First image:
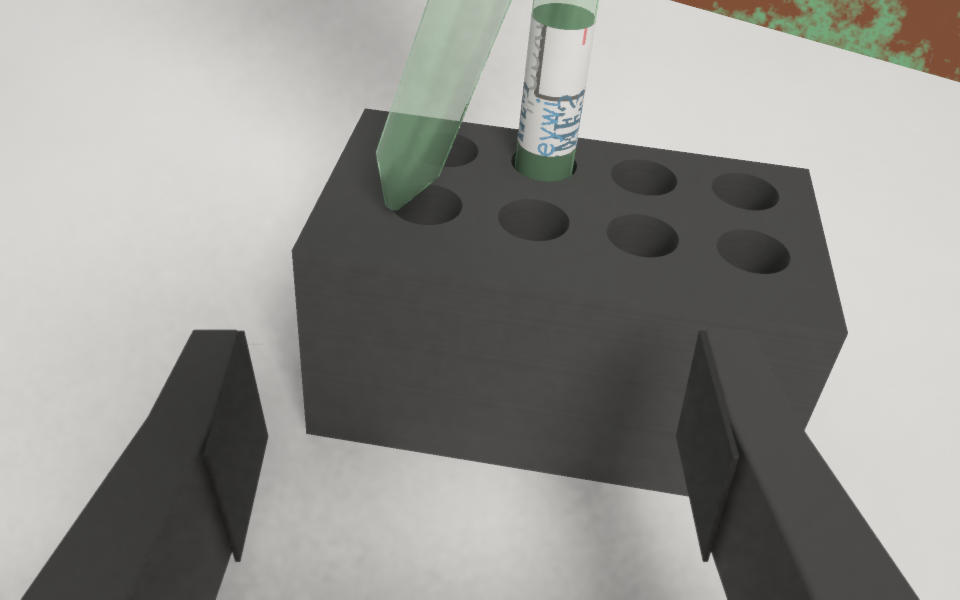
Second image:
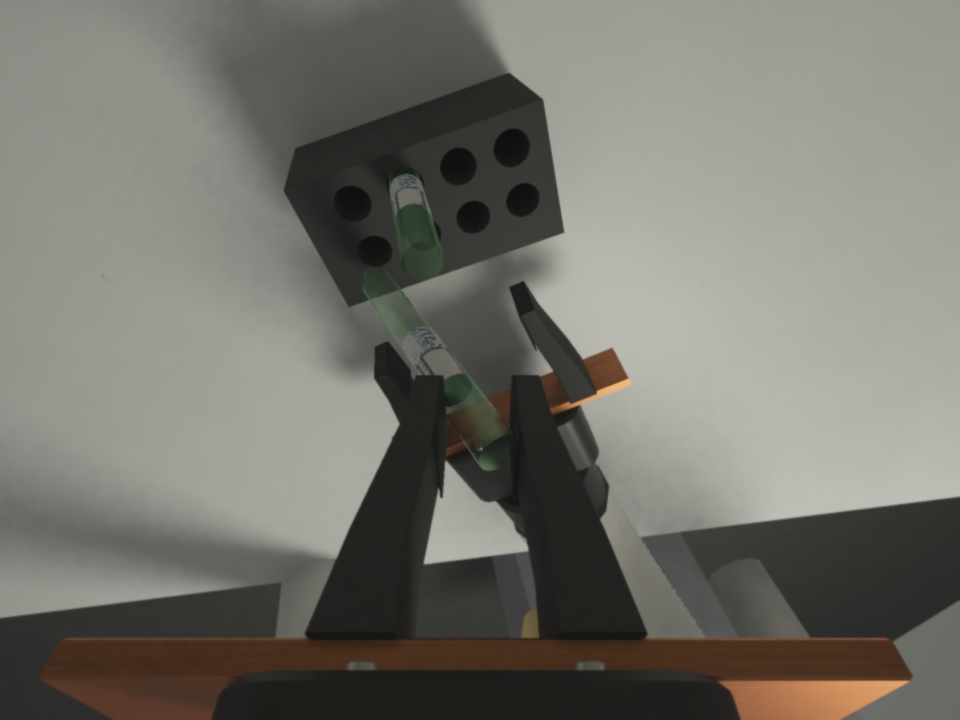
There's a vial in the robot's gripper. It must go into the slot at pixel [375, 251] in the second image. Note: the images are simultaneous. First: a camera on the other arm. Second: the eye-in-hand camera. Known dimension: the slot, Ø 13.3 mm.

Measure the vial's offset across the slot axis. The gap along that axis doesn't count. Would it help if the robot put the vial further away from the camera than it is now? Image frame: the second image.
No
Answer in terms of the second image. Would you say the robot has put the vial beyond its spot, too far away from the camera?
Yes
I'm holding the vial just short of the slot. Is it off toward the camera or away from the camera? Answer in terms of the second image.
It's off away from the camera.
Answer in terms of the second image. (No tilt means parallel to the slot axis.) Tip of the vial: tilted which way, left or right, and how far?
17° to the left
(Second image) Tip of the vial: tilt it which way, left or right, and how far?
17° to the right
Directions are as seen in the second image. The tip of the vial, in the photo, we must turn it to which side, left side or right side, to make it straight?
right
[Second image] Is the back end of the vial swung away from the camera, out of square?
No
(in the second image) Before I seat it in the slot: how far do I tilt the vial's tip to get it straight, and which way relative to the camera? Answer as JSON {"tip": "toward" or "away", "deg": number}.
{"tip": "toward", "deg": 2}
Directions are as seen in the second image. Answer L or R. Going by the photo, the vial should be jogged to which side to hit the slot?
R
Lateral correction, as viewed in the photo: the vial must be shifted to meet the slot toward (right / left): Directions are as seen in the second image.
Right
